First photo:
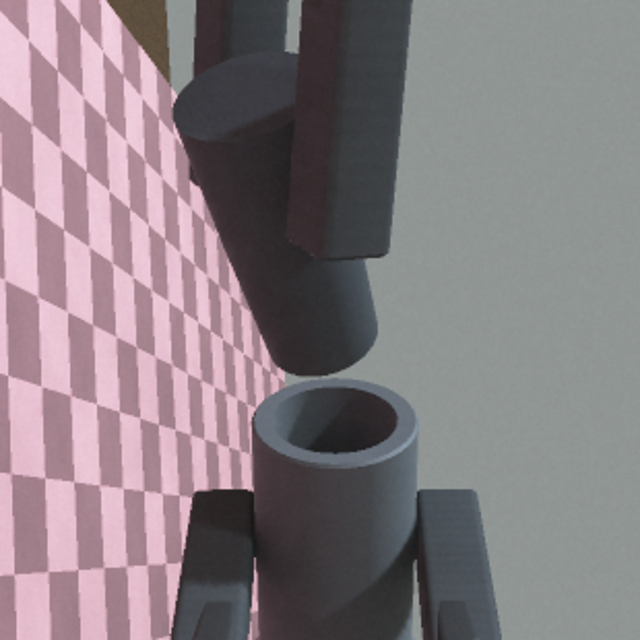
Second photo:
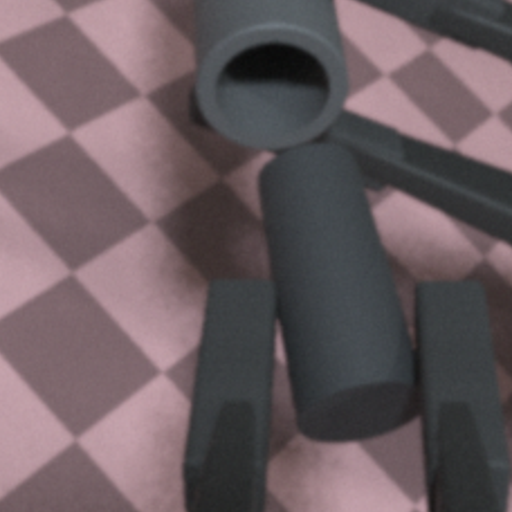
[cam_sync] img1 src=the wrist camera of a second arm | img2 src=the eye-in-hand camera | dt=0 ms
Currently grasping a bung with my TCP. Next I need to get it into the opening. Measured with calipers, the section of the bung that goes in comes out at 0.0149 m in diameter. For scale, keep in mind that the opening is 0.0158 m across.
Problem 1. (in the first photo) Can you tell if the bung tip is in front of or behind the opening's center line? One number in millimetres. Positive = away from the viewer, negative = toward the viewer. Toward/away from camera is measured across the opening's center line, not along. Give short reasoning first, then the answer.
The first photo: leading end at [322, 336], opening at [335, 418]
The second photo: leading end at [306, 173], opening at [272, 90]
Let g be the gap along the axis, d the offset away from the first photo's camera, and s the offset to the right in the first photo
s ≈ -1.4 mm
In the first photo it looks 9.7 mm out along the axis: 0.85 g + 0.53 d = 9.7
In the second photo it looks 3.2 mm across the axis (right is positive): -0.85 d + 0.52 s = 3.2
Solving: g = 14.3 mm, d = -4.6 mm
=> -4.6
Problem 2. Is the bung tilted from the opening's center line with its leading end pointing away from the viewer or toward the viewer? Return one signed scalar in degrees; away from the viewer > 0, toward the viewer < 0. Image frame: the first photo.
+15
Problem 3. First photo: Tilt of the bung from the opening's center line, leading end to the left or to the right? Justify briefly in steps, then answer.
Leading end at [322, 336]
30 mm back along its center line: [258, 129]
If it were straight, that would be at [321, 90]
The difference has a component of 61.9 px to the left
At about 9.5 px/mm, that's 61.9 / 9.5 = 6.5 mm
Its tail end leans asin(6.5 / 30) = 13° that way, so its leading end points to the right
=> Right
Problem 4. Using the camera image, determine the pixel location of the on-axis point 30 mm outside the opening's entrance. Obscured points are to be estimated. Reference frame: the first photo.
[334, 197]
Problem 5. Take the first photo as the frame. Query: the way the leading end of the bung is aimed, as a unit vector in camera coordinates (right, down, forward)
[0.22, 0.73, 0.65]
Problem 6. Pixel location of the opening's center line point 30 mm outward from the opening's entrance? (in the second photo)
[287, 233]
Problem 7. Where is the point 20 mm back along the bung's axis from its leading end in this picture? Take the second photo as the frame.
[338, 307]
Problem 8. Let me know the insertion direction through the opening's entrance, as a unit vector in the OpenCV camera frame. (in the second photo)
[-0.08, -0.58, 0.81]
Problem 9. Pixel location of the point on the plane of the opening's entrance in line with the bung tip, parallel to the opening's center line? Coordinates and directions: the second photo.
[298, 109]
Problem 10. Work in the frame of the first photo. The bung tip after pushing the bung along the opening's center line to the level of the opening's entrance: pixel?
[323, 439]
